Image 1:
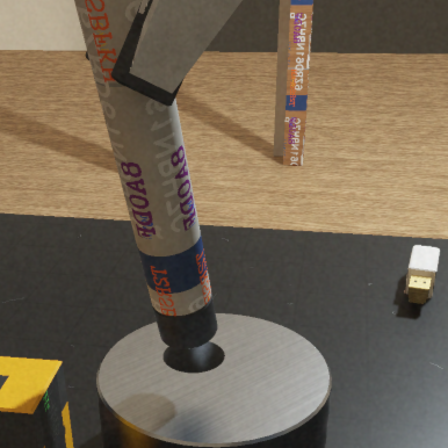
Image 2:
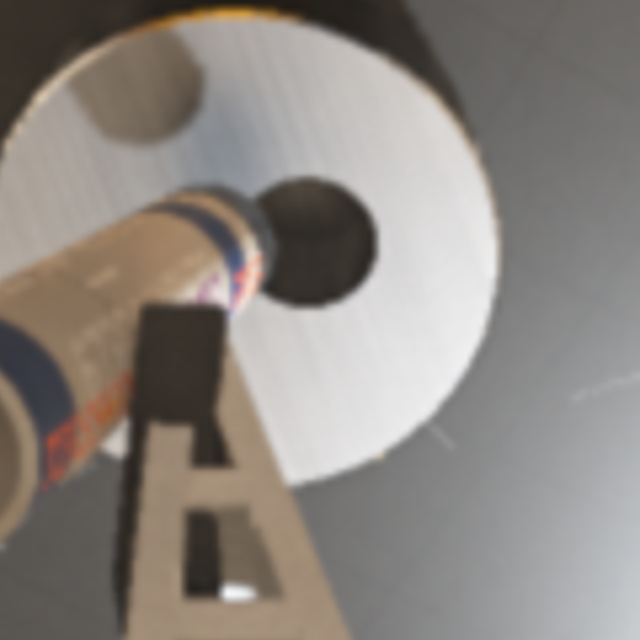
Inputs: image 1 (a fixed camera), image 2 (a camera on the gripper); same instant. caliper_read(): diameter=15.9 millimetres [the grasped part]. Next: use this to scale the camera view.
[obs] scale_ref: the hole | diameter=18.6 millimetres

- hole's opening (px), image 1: (193,355)
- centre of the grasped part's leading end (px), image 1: (189,332)
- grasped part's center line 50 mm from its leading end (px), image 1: (153,169)
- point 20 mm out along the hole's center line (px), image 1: (192,296)
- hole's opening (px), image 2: (307,244)
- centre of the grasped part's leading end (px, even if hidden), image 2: (209,246)
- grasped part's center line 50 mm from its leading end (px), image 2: (110,318)
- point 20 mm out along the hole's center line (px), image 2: (305,298)
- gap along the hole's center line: 0.0157 m
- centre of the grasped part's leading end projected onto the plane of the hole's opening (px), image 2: (217,206)
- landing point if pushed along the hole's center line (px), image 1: (190,379)
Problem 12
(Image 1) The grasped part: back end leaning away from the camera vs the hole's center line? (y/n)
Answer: no
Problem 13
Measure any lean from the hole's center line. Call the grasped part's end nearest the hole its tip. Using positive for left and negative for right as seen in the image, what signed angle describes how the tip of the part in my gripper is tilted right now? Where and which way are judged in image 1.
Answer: -8.5°
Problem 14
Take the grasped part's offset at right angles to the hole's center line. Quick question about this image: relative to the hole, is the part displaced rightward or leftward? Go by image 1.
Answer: It's displaced leftward.
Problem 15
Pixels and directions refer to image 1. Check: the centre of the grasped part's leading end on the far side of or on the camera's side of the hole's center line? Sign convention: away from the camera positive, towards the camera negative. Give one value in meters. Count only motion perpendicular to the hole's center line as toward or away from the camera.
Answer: -0.0125
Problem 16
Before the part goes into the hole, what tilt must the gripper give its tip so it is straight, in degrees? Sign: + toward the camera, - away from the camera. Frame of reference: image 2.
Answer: +10.5°
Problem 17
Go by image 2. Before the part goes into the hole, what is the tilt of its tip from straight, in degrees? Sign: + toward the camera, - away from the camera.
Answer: -10.5°
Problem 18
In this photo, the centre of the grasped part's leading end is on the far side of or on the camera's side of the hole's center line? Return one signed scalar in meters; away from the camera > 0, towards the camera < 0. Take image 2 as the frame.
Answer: -0.0037
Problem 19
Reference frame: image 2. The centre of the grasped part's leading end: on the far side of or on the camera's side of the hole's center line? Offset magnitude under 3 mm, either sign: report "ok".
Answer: camera's side
